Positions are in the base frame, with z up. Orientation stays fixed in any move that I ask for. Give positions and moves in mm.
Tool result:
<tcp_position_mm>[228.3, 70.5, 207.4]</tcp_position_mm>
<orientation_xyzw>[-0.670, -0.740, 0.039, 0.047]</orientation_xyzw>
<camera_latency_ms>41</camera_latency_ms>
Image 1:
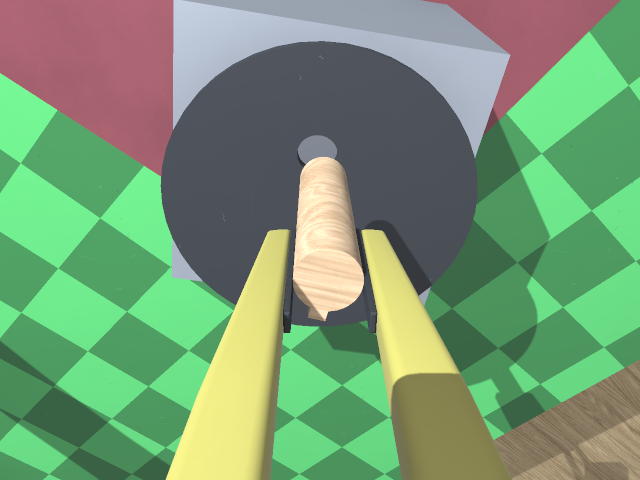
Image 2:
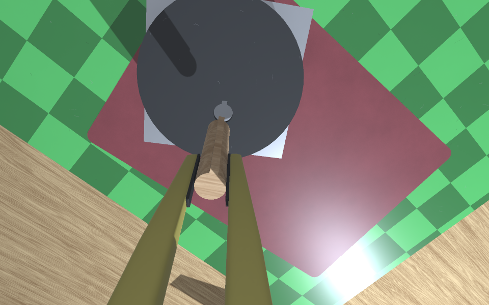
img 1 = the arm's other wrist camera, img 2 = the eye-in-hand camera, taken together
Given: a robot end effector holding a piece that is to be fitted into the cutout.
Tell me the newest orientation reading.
[-0.670, -0.740, 0.039, 0.047]
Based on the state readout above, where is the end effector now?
[228.3, 70.5, 207.4]
